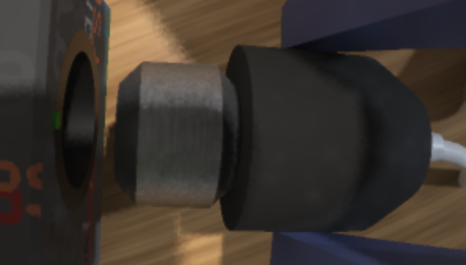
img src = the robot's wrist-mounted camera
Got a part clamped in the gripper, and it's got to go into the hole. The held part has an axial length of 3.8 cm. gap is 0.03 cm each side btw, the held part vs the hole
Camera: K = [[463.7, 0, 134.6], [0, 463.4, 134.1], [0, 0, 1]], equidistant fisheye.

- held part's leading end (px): (118, 132)
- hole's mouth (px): (80, 120)
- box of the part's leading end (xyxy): [113, 82, 121, 182]
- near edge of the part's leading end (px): (114, 133)
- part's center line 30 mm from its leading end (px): (350, 143)
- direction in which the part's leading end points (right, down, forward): [-1.00, -0.05, 0.03]
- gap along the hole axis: 6 mm
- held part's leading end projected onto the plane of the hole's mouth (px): (72, 130)
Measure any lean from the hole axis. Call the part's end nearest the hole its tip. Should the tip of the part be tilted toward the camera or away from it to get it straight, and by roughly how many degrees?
Away from the camera, 5°
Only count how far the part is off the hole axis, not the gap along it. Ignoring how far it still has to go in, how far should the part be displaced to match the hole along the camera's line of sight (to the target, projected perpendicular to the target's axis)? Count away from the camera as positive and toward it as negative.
+4 mm
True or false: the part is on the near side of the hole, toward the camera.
True
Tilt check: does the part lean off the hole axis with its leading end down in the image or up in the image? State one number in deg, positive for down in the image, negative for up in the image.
0
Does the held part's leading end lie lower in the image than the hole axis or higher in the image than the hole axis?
lower
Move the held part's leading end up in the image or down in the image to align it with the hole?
up
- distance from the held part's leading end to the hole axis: 4 mm
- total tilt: 5°
